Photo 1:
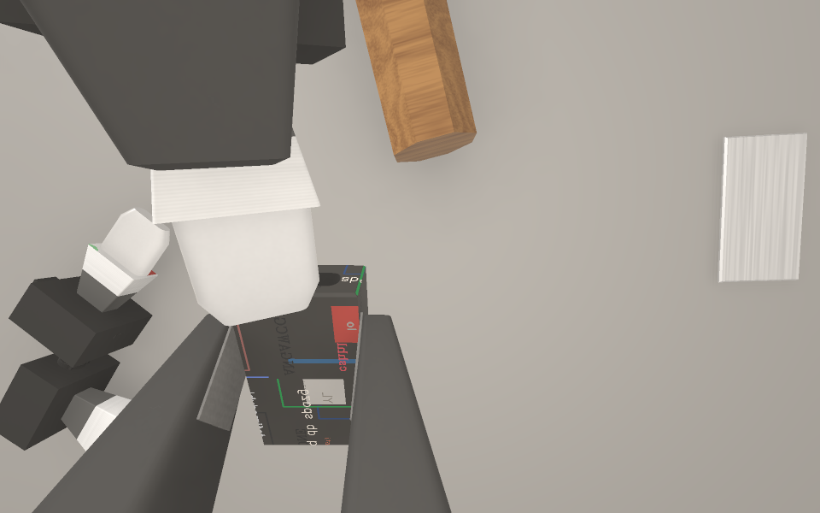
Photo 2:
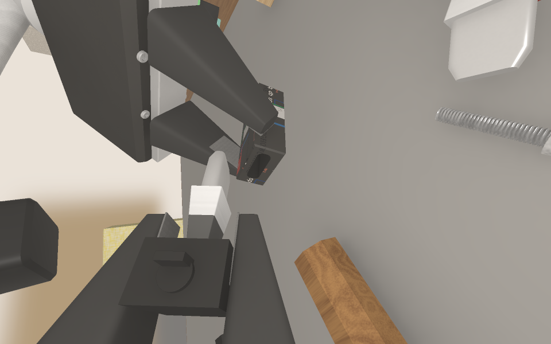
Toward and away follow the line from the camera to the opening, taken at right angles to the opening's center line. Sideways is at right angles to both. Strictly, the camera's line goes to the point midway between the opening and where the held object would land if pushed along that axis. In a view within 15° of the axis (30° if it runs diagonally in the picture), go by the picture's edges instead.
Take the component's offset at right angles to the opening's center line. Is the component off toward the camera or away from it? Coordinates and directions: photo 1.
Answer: toward

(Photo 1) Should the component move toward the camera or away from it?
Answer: away

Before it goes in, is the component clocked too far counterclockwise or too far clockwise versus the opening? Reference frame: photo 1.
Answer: counterclockwise

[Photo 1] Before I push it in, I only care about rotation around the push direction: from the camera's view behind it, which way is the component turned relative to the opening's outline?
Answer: Counterclockwise

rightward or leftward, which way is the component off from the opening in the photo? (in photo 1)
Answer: leftward

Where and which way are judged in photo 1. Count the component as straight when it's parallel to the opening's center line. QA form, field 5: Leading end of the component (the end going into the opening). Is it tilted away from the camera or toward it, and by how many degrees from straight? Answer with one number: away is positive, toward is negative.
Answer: 2°

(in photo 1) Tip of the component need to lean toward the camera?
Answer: Yes

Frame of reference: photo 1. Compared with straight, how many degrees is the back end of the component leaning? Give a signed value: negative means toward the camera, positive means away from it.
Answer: -2°
